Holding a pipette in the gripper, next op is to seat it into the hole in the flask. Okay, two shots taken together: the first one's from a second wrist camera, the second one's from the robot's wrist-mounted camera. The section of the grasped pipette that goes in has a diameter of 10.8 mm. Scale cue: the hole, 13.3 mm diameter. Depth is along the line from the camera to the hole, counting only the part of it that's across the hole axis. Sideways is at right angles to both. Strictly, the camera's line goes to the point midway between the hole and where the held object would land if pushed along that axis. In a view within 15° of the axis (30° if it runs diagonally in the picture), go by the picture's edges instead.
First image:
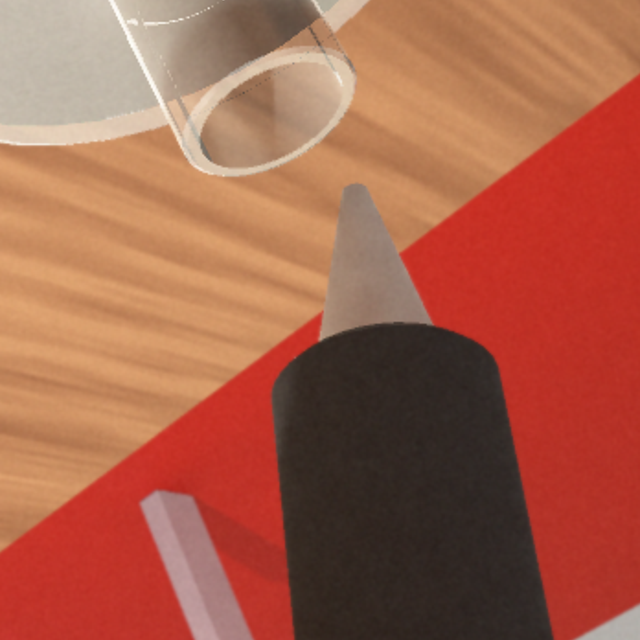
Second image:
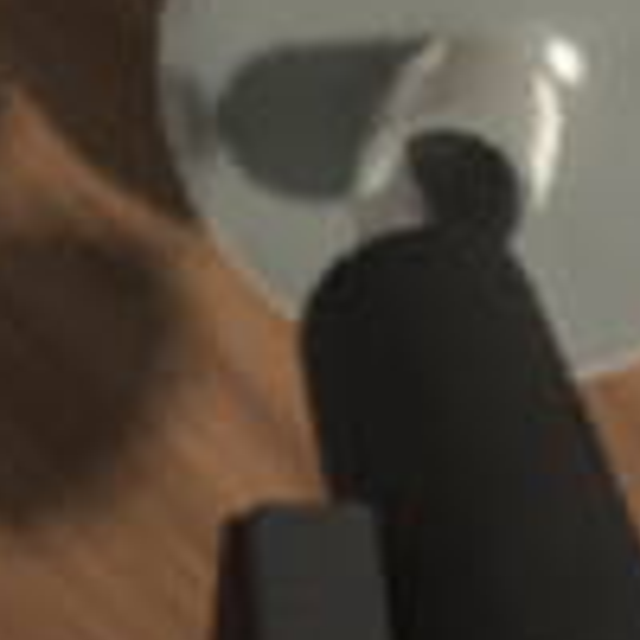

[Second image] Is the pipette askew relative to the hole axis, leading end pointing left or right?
Left
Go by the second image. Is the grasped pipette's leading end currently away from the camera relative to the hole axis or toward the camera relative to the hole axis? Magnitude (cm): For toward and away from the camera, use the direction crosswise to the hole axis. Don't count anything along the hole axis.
Toward, 0.1 cm
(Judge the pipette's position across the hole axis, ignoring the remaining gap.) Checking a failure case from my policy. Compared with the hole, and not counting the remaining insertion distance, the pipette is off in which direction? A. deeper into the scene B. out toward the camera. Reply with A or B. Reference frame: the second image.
B
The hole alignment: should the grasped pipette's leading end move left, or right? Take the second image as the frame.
Right
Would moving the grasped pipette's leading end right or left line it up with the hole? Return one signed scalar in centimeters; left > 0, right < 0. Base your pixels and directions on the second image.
-0.5
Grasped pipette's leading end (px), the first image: (354, 191)
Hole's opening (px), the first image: (271, 117)
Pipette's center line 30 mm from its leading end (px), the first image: (400, 500)
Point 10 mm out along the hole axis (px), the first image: (318, 205)
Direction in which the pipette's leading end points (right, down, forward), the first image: [0.01, -0.82, 0.57]
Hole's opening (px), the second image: (445, 202)
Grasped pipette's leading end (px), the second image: (376, 201)
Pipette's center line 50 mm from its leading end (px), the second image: (502, 603)
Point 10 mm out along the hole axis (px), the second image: (428, 251)
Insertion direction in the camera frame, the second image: [0.34, -0.32, 0.89]
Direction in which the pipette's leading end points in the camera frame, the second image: [0.01, -0.40, 0.92]
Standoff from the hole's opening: 0.8 cm
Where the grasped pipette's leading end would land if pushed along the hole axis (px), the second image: (391, 164)
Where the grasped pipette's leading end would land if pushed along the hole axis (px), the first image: (317, 124)
